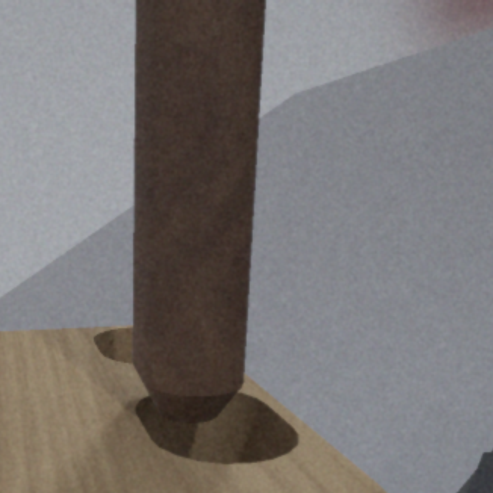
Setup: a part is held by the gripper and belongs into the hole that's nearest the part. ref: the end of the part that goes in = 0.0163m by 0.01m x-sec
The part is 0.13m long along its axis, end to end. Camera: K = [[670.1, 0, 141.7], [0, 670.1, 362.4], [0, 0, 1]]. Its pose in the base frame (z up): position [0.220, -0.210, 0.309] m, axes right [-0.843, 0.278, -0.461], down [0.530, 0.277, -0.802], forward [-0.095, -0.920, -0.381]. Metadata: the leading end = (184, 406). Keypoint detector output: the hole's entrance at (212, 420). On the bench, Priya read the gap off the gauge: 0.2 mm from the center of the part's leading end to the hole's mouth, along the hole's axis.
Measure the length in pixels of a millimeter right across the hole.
9.9
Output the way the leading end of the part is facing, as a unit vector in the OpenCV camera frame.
[-0.01, 0.96, 0.29]
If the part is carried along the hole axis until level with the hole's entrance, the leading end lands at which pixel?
(184, 407)
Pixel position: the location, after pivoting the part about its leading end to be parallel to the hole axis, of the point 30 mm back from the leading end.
(191, 106)
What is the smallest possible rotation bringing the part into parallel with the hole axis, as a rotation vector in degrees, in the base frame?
[0, 0, 0]
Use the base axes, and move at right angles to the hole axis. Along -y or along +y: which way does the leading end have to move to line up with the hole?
+y
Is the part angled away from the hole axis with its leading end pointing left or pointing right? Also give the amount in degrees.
0 deg
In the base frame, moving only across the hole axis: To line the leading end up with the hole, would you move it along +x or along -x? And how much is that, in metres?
-x, 0.0014 m
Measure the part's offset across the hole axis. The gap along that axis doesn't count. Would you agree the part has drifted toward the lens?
No
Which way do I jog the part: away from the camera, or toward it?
toward
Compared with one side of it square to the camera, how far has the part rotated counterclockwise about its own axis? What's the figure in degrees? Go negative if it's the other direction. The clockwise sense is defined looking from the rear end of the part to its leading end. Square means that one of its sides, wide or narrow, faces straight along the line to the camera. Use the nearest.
15
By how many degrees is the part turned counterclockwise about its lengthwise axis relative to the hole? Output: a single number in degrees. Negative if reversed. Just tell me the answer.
-1
